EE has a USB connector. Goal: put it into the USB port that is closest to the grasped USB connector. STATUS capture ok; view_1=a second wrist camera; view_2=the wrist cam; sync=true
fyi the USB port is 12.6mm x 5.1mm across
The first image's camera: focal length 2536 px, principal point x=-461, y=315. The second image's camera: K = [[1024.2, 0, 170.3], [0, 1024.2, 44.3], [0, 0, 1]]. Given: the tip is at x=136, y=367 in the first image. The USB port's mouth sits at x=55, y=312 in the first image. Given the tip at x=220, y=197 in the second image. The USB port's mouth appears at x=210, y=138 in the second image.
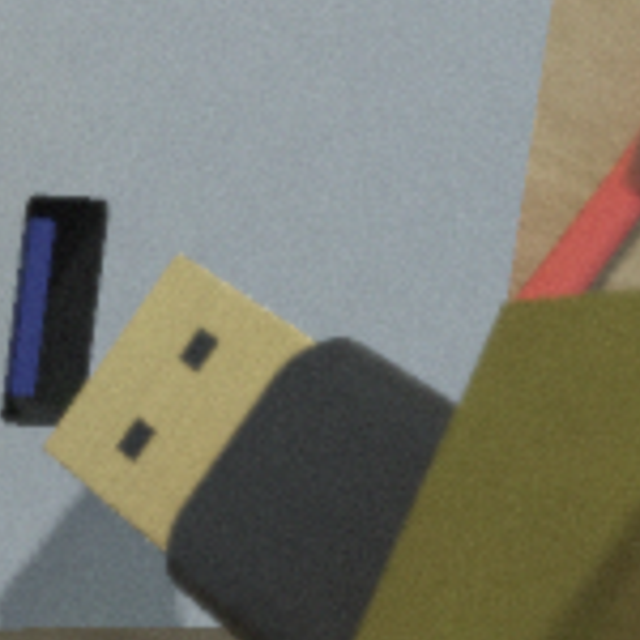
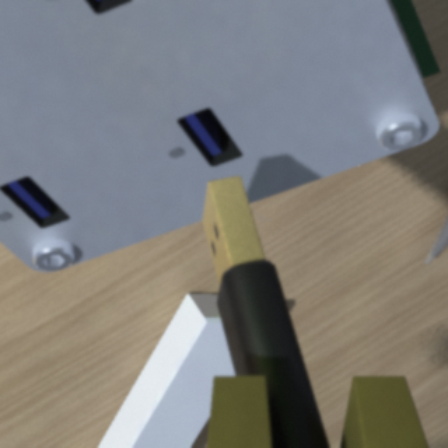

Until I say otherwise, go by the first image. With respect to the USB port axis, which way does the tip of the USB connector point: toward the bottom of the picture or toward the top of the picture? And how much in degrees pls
up, 10.7 degrees
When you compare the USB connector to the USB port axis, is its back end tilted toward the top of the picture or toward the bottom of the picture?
down
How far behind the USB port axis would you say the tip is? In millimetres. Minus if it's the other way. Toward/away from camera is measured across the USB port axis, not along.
0
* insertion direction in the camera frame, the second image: [-0.11, -0.72, 0.69]
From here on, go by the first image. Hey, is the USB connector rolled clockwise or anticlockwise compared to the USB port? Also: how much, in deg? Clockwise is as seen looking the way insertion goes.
clockwise, 25.2 degrees
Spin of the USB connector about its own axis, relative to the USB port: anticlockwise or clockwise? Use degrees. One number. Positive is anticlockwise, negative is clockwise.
-25.2
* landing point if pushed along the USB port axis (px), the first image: x=46, y=333
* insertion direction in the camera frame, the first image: [-0.31, -0.18, 0.93]
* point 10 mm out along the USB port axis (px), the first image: x=154, y=347
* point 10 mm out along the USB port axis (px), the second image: x=220, y=197
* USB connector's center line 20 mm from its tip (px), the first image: x=377, y=546
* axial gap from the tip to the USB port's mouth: 9 mm
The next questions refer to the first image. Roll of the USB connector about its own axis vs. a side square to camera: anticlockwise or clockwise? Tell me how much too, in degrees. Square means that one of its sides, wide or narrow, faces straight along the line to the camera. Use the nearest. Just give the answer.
anticlockwise, 4.3 degrees
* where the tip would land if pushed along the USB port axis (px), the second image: x=211, y=143
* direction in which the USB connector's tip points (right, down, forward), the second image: [-0.22, -0.81, 0.54]
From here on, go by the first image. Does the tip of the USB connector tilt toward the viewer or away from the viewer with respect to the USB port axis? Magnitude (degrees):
toward, 5.4 degrees
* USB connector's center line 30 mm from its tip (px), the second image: x=284, y=425
